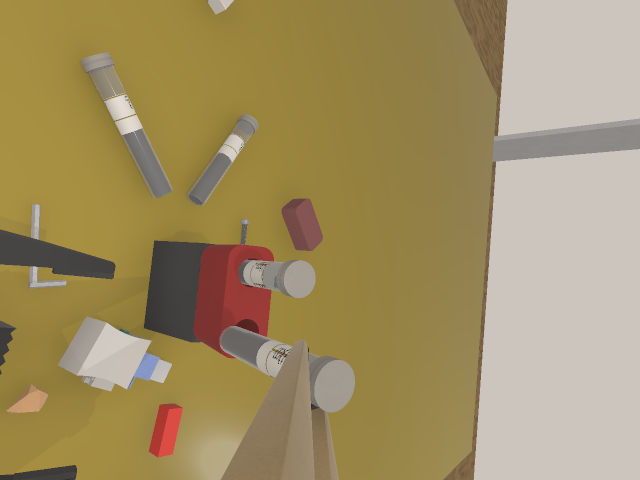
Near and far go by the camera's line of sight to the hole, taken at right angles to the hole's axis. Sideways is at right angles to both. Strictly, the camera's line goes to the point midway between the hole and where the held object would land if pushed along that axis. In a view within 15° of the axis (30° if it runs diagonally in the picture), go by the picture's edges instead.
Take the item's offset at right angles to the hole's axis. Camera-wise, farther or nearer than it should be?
Nearer
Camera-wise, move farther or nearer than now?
Farther
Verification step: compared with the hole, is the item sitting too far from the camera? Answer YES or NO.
NO
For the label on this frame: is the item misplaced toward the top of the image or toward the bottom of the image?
Bottom
